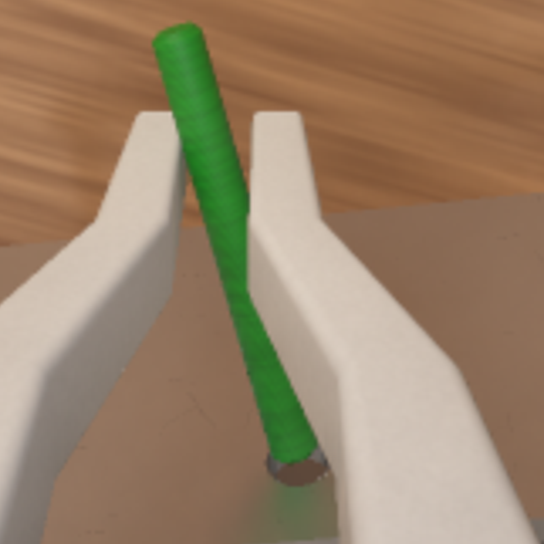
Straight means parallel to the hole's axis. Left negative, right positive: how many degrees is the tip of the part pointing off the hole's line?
9°

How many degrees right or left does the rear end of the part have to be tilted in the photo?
9° right.

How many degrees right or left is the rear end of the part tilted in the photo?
9° left.

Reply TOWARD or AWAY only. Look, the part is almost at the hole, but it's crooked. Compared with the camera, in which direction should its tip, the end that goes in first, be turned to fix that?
AWAY

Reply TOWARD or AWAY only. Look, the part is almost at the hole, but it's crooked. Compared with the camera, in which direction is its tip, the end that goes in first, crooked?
TOWARD

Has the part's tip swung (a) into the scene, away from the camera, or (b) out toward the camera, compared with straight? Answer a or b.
b
